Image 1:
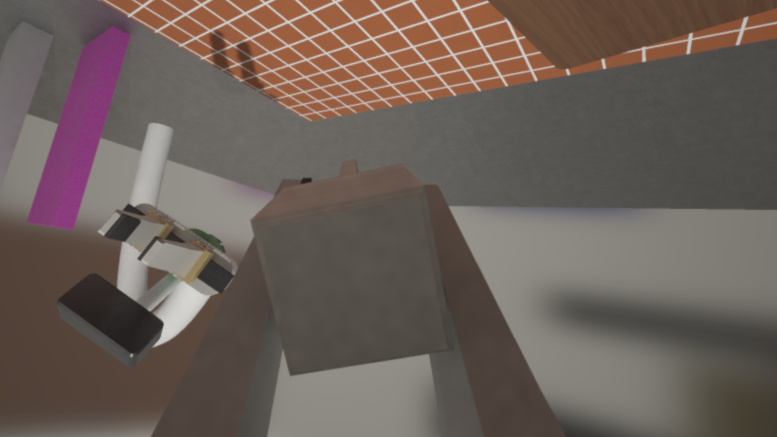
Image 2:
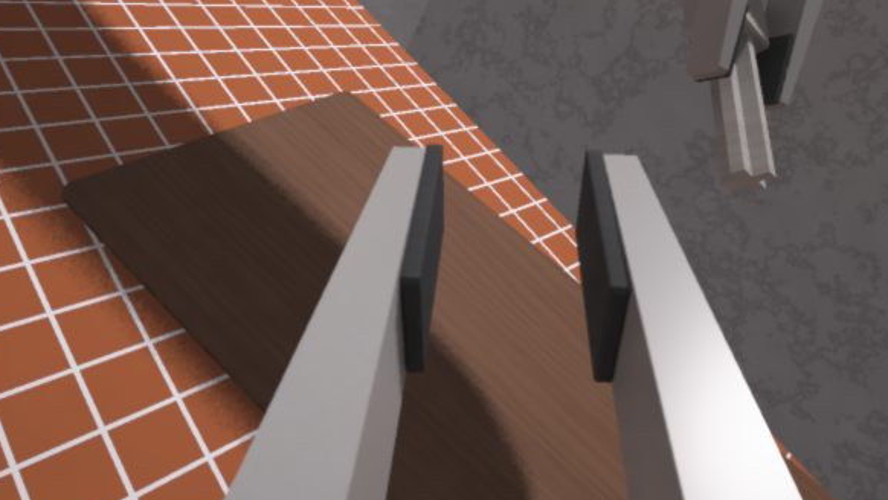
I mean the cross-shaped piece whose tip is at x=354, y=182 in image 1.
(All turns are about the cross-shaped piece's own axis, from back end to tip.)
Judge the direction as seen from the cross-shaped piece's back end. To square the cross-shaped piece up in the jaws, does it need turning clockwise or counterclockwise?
Clockwise

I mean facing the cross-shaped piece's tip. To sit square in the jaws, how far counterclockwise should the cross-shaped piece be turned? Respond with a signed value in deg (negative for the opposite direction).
+13.9
